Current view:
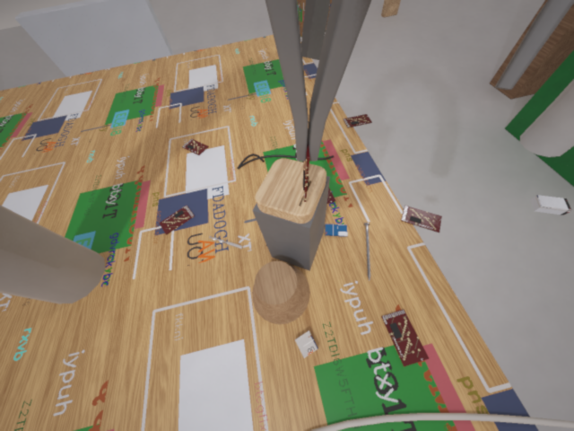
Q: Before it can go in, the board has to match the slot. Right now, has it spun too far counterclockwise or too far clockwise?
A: counterclockwise
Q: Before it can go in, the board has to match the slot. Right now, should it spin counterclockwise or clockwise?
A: clockwise
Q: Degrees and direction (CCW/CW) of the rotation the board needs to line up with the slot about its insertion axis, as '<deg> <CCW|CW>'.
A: 21.8 CW
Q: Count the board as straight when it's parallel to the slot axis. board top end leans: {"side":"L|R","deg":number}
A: {"side":"R","deg":3.4}
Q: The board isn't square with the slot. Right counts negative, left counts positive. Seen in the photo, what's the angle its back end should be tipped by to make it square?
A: 3.4°
